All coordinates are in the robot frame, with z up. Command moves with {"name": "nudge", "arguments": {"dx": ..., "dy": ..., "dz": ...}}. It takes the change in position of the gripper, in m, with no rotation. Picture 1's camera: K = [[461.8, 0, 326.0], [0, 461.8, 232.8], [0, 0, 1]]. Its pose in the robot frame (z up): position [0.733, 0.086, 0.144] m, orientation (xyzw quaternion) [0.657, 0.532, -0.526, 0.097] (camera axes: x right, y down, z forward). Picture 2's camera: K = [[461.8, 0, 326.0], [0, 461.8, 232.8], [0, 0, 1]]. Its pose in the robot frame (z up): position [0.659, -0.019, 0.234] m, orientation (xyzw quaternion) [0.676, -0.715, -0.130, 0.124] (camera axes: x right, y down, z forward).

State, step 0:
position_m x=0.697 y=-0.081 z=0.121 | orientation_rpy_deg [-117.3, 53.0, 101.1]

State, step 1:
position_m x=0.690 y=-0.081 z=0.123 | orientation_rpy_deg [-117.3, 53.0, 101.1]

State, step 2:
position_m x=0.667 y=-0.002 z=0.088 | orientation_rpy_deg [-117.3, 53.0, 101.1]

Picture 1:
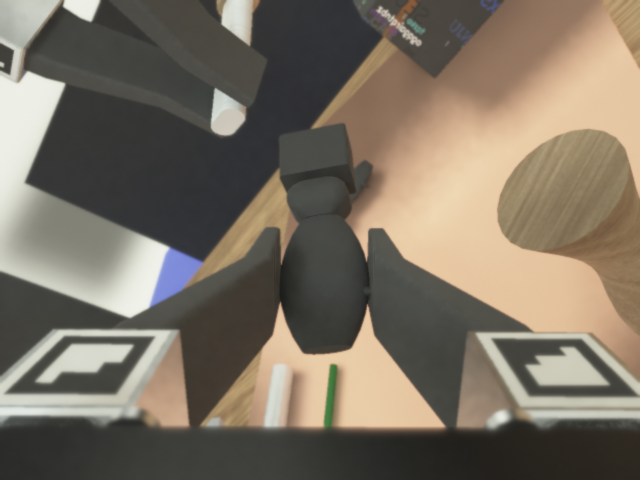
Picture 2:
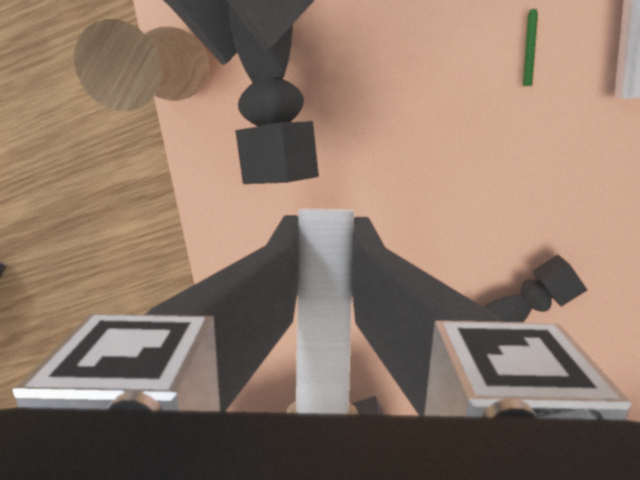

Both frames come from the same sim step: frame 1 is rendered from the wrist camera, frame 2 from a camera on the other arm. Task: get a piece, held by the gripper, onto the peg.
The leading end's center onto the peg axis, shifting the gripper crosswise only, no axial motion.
{"name": "nudge", "arguments": {"dx": 0.004, "dy": -0.014, "dz": 0.024}}

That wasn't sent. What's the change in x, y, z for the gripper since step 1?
x=-0.023 y=0.079 z=-0.035

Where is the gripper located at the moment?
x=0.667 y=-0.002 z=0.088
